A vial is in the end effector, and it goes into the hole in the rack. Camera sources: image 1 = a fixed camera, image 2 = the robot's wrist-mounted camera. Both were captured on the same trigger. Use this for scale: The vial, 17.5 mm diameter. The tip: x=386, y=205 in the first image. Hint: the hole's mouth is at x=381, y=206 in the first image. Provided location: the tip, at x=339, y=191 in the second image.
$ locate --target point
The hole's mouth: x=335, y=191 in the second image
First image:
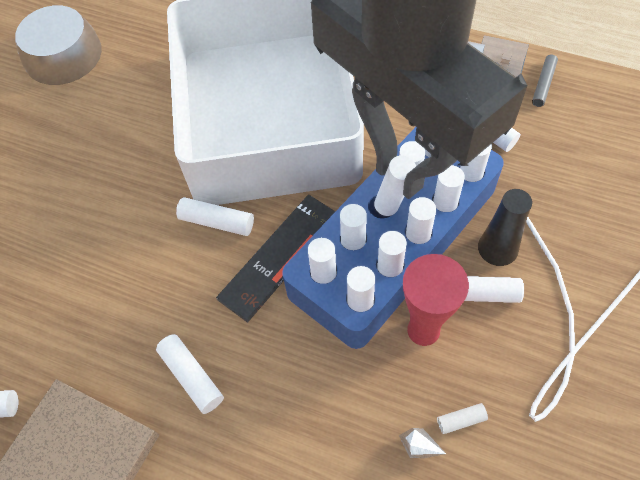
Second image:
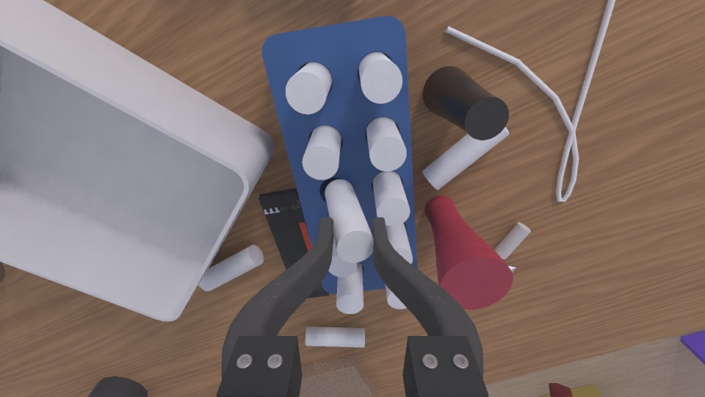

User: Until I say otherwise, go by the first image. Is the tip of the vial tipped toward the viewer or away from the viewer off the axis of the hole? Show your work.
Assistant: Tip at x=386, y=205
50 mm back along its center line: x=400, y=172
If it were straight, that would be at x=389, y=165
The difference has a component of 5.9 px toward the viewer
At about 1.29 px/mm, that's 5.9 / 1.29 = 4.6 mm
Its back end leans asin(4.6 / 50) = 5° that way, so its tip points away from the viewer
Final answer: away

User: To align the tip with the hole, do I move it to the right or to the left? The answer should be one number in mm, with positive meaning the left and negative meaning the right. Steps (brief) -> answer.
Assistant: Tip at x=386, y=205, hole at x=381, y=206
Gap along the axis ≈ 3.0 mm
Pushed straight in, it lands at x=386, y=207
Its miss has a component of 4.3 px to the right
Scale that way ≈ 1.4 px/mm
Offset = 4.3 / 1.4 = 3.1 mm
Final answer: 3.1

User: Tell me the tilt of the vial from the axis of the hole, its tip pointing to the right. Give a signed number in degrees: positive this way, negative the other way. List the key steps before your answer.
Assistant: Tip at x=386, y=205
50 mm back along its center line: x=400, y=172
If it were straight, that would be at x=389, y=165
The difference has a component of 11.7 px to the right
At about 1.56 px/mm, that's 11.7 / 1.56 = 7.5 mm
Its back end leans asin(7.5 / 50) = 9° that way, so its tip points to the left
Final answer: -9
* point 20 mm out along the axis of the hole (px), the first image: x=382, y=191
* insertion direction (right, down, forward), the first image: [0.05, 0.47, 0.88]
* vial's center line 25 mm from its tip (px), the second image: x=345, y=211
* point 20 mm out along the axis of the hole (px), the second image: x=333, y=208
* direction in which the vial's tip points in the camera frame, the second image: [-0.17, -0.45, 0.87]
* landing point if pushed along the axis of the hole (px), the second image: x=339, y=189

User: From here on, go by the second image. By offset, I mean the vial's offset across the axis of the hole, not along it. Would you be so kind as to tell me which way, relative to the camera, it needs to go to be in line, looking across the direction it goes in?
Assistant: Away from the camera

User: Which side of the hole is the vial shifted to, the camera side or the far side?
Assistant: The camera side, 2.0 mm.

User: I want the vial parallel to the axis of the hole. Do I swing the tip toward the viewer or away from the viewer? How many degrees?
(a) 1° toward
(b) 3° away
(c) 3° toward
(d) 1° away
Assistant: c

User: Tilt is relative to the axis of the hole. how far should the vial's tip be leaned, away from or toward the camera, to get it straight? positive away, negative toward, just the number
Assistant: -3°

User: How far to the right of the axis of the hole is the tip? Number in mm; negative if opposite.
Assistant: 2.4

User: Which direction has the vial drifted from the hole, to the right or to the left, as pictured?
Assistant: It has drifted to the right.

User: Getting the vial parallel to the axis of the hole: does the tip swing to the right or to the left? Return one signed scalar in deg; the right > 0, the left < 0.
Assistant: 10

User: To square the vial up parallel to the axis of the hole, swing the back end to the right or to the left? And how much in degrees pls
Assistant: 10° left
